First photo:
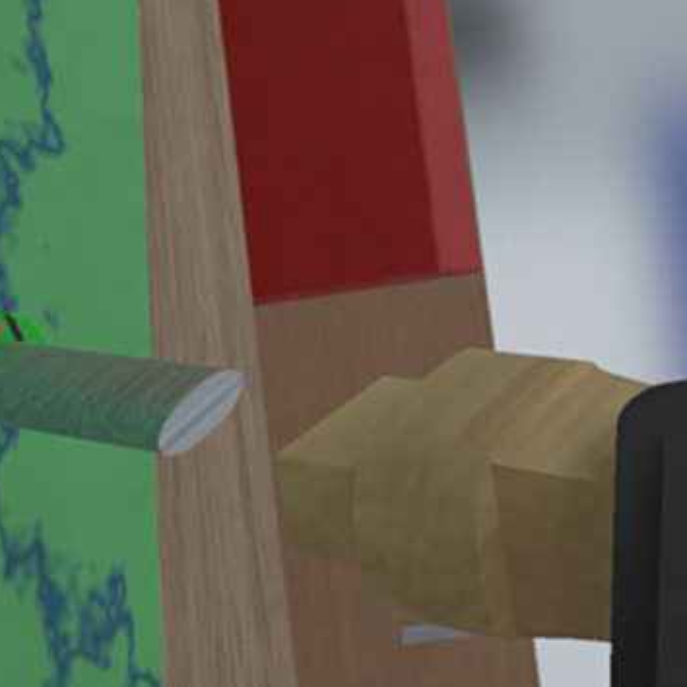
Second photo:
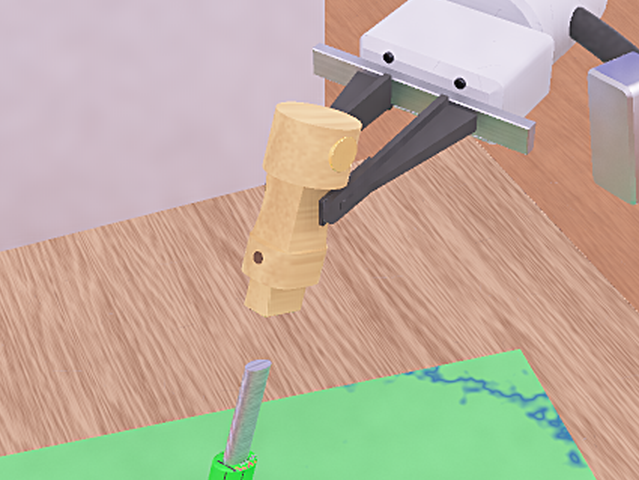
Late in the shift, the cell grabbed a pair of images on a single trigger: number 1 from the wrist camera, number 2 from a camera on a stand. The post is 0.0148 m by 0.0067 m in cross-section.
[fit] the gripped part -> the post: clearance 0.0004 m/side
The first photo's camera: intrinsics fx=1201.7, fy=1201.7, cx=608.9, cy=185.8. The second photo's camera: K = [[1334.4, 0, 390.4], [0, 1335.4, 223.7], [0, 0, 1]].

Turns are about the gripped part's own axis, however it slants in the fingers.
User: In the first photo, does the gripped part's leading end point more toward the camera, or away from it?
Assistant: away

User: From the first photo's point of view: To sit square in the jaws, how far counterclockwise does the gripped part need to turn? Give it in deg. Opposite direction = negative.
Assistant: 10
